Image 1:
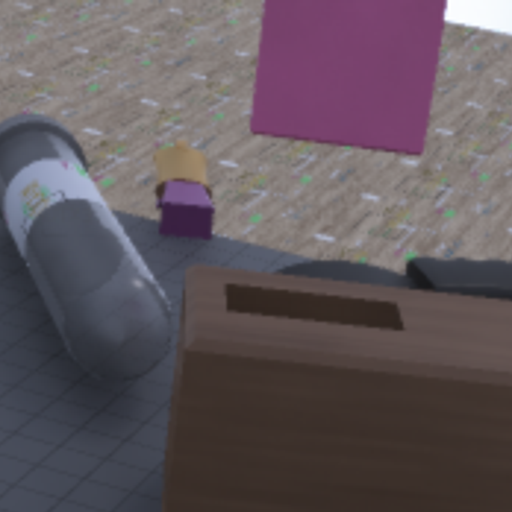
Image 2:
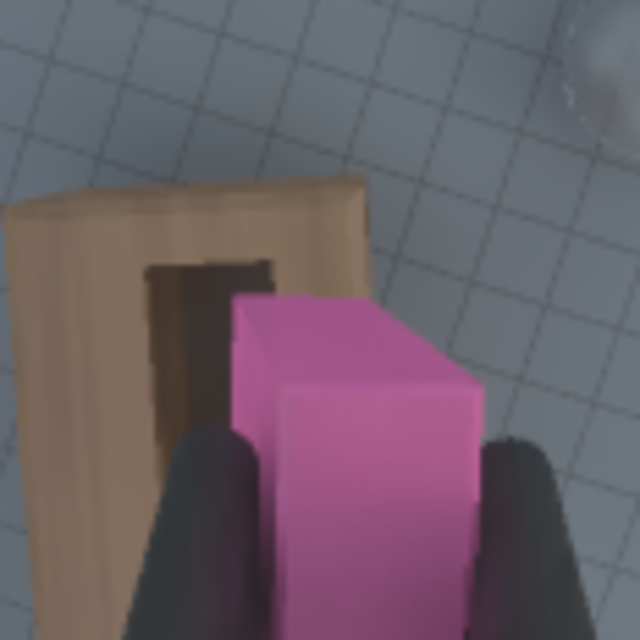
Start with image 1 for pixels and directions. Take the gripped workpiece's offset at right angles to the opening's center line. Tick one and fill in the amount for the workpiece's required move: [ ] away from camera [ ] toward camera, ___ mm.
Toward camera, 10.2 mm

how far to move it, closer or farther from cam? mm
closer, 10.2 mm

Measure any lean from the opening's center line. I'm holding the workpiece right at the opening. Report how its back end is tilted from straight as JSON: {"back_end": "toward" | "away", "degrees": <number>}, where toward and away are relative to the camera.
{"back_end": "away", "degrees": 7}

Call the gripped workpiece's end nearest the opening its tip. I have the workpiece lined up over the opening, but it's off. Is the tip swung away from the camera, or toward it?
Toward the camera.
